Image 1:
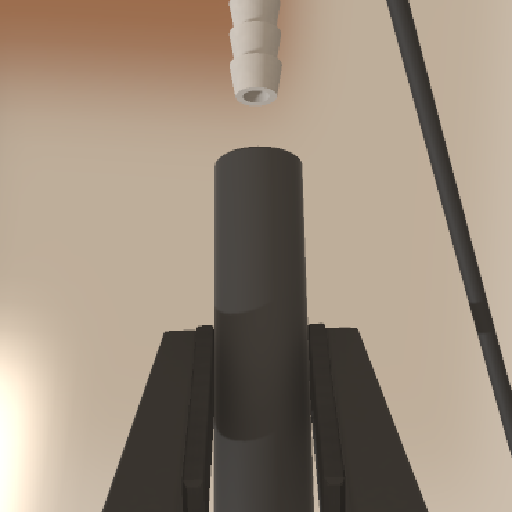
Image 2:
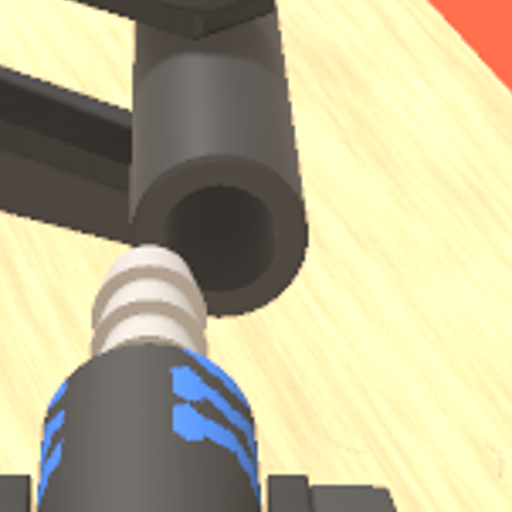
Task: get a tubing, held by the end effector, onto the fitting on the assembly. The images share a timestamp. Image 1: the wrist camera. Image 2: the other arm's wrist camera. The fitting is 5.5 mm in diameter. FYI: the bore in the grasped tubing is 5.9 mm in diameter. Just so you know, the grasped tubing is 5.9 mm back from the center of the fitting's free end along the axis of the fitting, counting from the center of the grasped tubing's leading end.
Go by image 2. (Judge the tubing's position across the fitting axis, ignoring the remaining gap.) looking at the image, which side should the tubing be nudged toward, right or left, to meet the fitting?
left
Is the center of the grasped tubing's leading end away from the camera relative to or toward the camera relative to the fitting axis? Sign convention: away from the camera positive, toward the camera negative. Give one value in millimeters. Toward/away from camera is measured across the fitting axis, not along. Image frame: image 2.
0.2
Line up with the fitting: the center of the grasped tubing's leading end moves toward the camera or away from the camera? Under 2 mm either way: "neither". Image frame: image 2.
neither
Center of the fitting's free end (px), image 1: [256, 96]
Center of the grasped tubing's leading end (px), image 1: [258, 163]
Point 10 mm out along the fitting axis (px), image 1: [257, 186]
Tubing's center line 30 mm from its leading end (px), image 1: [263, 461]
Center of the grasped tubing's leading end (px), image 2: [219, 239]
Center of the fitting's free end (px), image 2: [149, 286]
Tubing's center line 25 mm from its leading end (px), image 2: [209, 69]
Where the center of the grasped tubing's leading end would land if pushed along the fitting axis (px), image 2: [222, 288]
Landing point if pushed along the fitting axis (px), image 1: [257, 112]
